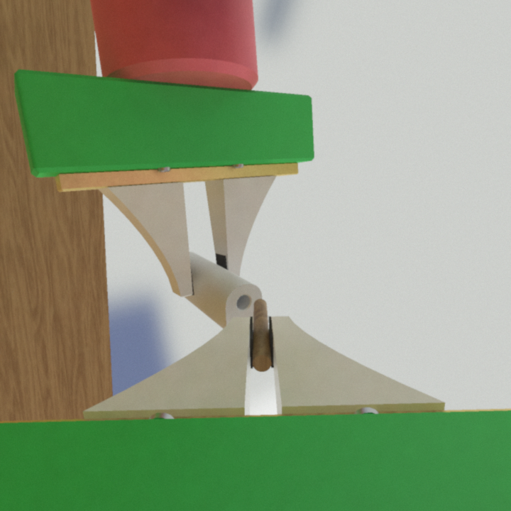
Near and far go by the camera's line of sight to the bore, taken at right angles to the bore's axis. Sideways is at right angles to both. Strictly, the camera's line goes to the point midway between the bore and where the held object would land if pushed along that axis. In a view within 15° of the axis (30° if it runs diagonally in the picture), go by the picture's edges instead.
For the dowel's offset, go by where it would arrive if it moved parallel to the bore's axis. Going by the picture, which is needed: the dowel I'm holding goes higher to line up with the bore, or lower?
lower
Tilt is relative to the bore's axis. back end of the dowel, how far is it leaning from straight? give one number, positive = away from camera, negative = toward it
-29°
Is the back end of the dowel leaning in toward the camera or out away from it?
toward
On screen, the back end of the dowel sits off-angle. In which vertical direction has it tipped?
Down
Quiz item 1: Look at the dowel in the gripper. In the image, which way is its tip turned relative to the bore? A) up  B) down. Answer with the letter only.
A
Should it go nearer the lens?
Yes
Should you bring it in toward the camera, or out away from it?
In toward the camera
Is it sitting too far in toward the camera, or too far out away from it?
Too far out away from it
